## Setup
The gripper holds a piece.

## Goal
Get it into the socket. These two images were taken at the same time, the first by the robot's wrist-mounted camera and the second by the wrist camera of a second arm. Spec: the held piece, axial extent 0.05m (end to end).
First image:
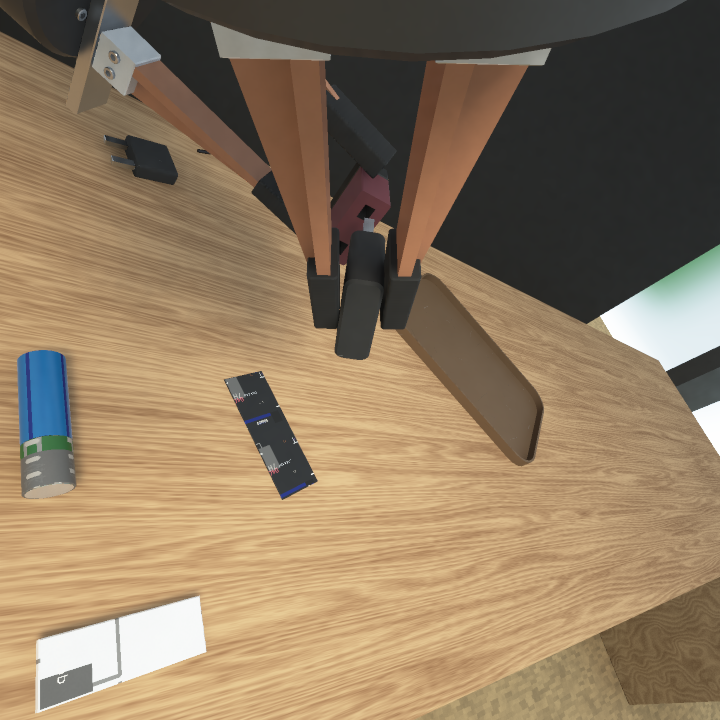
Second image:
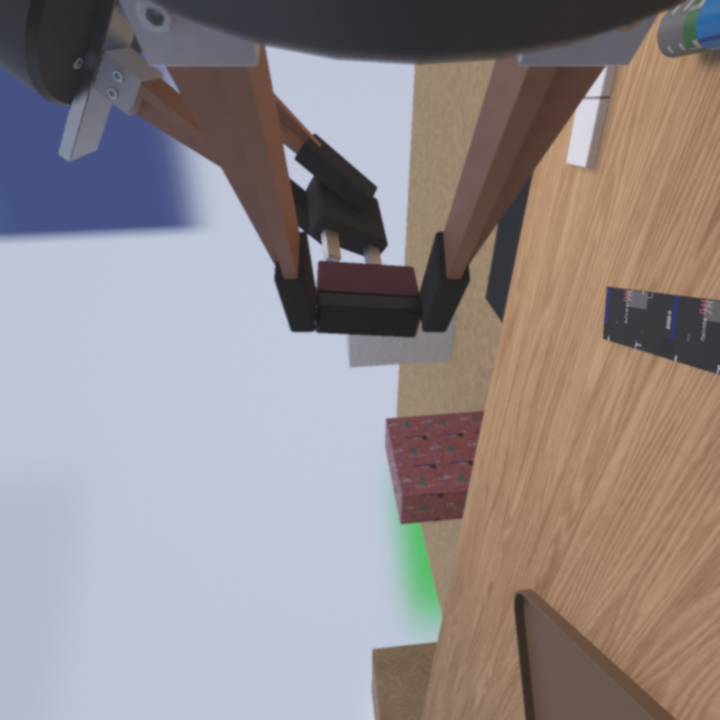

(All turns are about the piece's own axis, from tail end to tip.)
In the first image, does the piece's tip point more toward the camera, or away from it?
Away

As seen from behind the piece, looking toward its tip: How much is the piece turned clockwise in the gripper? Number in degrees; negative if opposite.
7

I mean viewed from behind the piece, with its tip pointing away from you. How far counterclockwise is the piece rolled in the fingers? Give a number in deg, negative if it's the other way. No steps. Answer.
-7

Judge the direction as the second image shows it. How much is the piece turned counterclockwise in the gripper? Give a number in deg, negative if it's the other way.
7

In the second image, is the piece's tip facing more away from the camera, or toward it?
Toward
